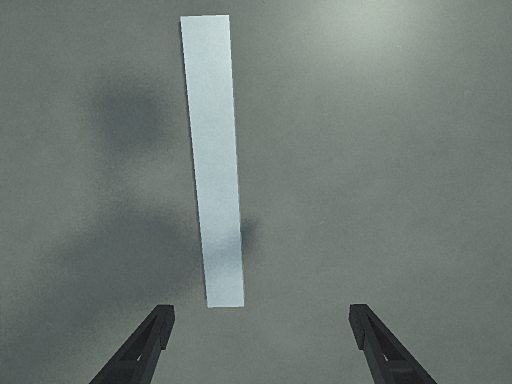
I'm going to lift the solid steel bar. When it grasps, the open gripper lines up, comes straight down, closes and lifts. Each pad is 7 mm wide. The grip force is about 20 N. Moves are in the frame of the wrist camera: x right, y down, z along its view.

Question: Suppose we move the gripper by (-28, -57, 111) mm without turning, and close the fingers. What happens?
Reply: It's held firmly, and lifts cleanly.

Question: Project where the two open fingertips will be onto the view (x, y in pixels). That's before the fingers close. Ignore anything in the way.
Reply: (170, 171) and (263, 171)
